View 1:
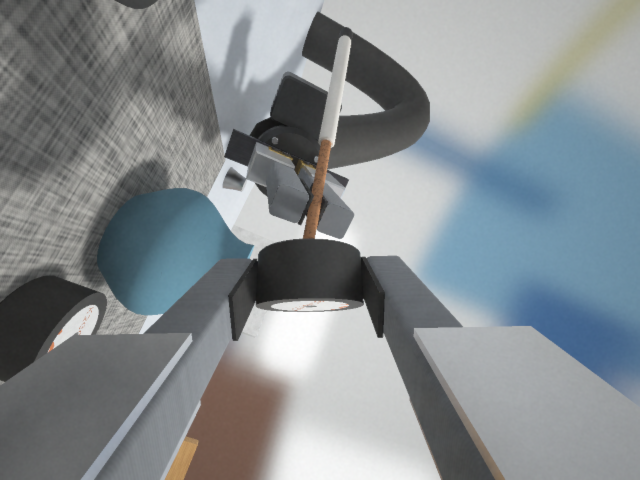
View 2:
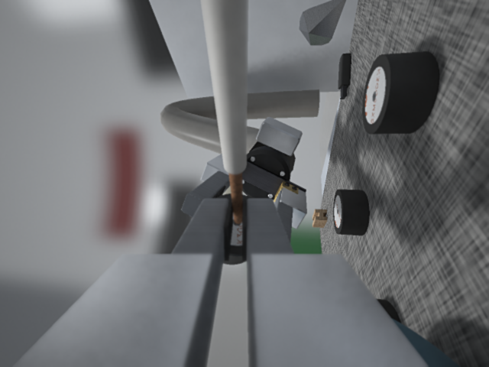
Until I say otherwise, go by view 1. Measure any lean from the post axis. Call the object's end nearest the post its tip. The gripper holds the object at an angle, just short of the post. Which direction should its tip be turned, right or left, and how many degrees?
Right, 10 degrees

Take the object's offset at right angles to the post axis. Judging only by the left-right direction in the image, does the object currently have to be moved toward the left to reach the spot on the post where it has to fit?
Yes

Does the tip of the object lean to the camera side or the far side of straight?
It leans to the camera side, by 7°.

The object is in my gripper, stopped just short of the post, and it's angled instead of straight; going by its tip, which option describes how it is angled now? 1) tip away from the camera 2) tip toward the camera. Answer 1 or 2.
2

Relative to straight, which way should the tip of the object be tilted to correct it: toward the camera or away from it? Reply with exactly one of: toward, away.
away

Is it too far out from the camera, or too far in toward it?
Too far in toward the camera, 1.0 mm.

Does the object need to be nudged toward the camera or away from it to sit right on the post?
Away from it

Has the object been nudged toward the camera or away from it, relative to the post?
Toward it
